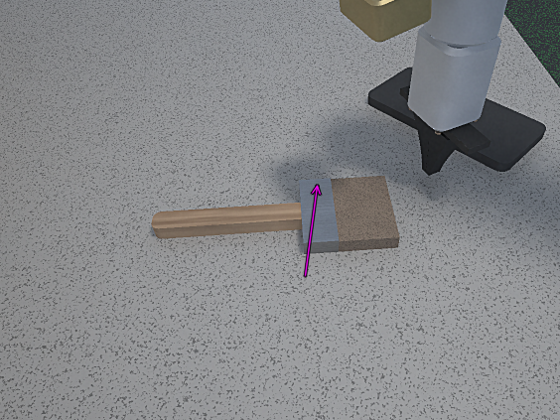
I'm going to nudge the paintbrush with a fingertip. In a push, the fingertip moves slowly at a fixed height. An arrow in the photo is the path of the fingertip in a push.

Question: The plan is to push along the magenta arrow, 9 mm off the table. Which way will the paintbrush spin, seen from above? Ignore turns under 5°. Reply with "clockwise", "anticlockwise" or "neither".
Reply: anticlockwise
